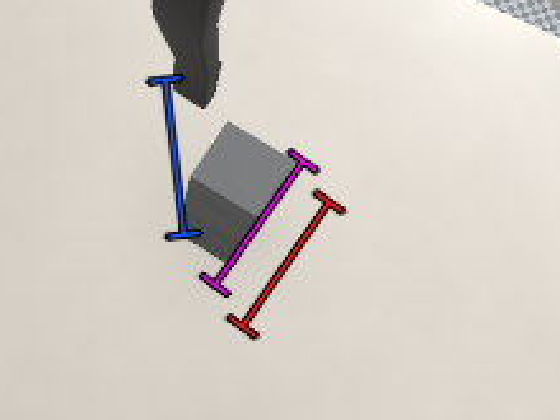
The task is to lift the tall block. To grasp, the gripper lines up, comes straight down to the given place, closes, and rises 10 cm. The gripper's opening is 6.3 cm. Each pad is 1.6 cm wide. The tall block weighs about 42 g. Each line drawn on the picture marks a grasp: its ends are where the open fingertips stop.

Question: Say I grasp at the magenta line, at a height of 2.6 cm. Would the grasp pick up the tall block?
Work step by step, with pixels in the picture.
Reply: Open fingertips: [214, 284] and [303, 161]
Way in: clear.
The fingers overlap it by 4.2 cm from their tips.
Width at the pads: 2.4 cm
Once gripped, the pads press on it head-on.
Weight: about 42 g
Center of mass: [230, 201], 1.2 cm horizontally from the middle of where it's gripped
The pads can hold that.
Answer: Yes
